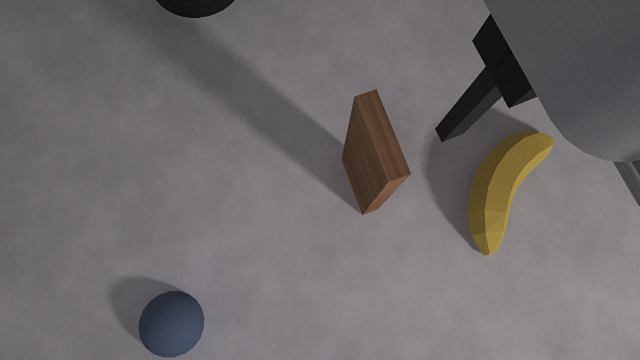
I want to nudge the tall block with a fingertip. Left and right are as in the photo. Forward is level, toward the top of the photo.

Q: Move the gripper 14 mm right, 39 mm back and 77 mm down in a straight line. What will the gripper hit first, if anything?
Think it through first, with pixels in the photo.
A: Path of the gripper's tip: (448, 131) to (438, 217)
Height above the table: 112 mm to 35 mm
Nothing is in the way.
Answer: Nothing
